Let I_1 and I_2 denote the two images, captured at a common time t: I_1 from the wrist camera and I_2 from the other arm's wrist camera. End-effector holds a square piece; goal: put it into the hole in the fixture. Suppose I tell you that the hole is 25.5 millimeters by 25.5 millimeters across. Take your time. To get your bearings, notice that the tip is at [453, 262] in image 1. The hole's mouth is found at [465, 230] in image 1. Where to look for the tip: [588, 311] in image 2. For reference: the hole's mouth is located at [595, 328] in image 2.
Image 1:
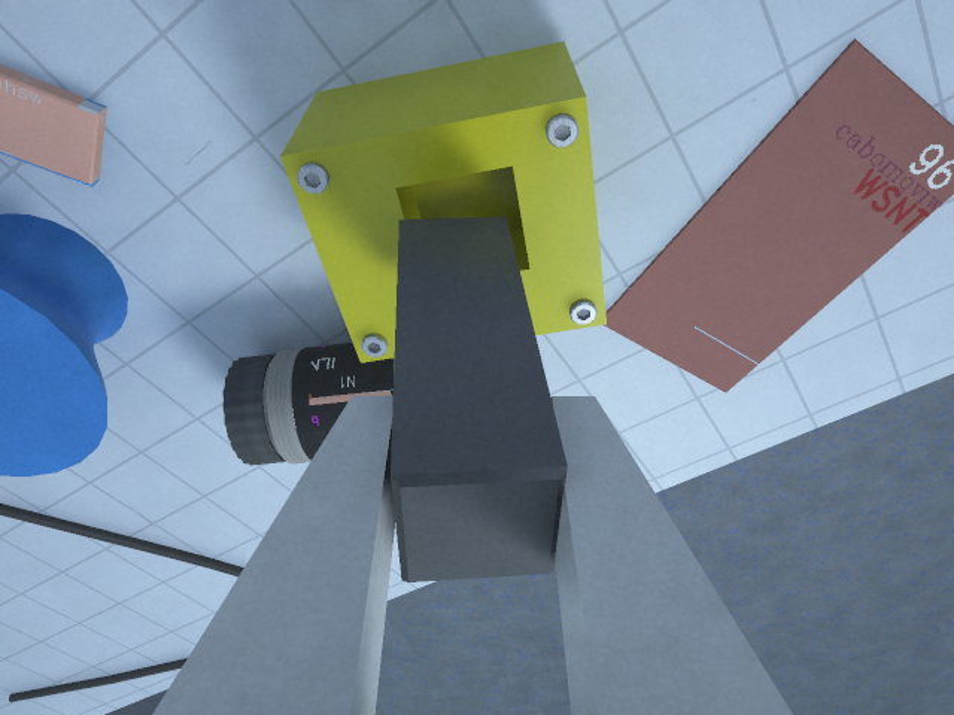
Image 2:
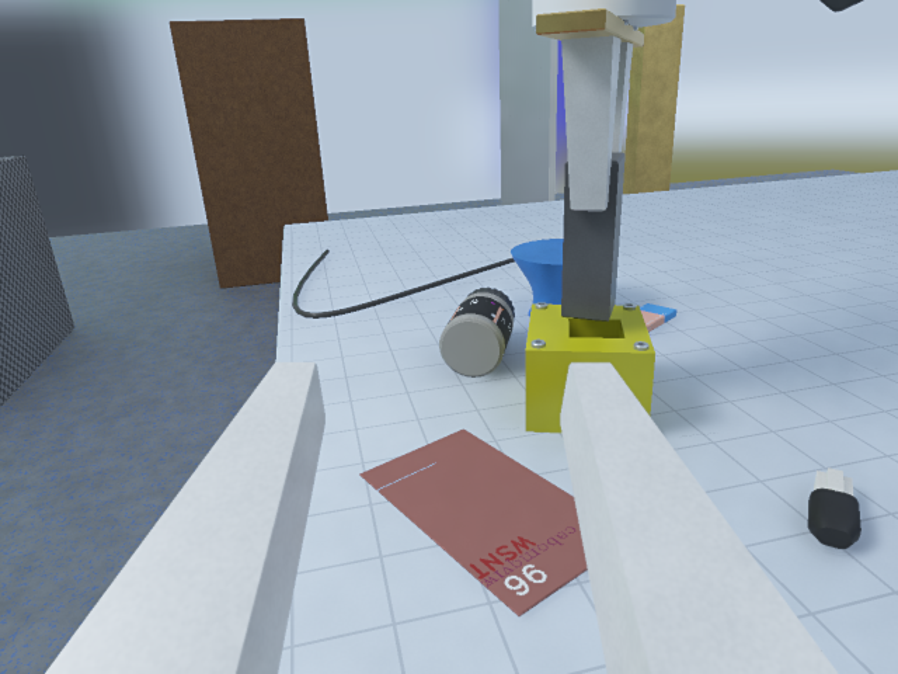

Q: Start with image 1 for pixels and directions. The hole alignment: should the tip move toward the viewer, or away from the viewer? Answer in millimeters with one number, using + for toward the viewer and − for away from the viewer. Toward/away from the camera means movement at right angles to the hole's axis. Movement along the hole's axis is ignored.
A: 4.1
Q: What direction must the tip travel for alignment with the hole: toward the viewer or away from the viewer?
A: toward
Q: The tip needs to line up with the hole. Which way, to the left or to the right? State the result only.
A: right
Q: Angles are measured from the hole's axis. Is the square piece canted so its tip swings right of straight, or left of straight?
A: Left
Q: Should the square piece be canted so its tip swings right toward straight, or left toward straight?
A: Right
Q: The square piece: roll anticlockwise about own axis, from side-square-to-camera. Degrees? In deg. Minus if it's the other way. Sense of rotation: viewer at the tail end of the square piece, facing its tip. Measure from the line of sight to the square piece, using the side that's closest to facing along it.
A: -4
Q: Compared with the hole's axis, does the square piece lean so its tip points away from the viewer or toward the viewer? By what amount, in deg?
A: away, 1°
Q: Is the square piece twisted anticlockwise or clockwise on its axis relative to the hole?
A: clockwise
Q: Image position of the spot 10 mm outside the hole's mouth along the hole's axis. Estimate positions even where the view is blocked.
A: [465, 252]
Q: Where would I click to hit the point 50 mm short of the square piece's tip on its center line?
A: [468, 416]
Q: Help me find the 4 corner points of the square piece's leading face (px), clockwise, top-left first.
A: [404, 221], [500, 219], [498, 299], [410, 303]
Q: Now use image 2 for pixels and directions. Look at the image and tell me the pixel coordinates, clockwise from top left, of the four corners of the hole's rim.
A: [568, 318], [620, 319], [625, 338], [569, 337]
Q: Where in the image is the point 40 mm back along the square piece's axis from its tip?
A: [592, 231]
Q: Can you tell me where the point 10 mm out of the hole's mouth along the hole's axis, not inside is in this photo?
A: [596, 308]
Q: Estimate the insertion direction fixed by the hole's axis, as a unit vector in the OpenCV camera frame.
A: [0.05, 0.93, 0.37]
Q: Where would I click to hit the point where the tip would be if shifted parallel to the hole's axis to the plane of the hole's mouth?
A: [588, 325]
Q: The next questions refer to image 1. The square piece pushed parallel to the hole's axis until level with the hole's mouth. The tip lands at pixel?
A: [454, 246]
